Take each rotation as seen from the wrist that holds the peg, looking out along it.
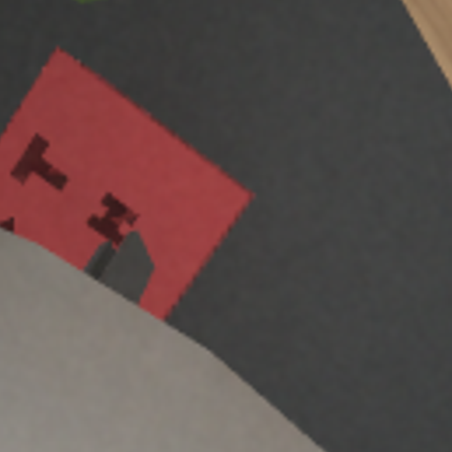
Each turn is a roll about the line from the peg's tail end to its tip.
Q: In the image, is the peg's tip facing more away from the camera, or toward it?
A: away

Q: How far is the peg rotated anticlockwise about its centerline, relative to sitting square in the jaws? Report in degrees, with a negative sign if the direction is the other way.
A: 21.3

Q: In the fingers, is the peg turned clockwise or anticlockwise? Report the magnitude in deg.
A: anticlockwise, 21.3°
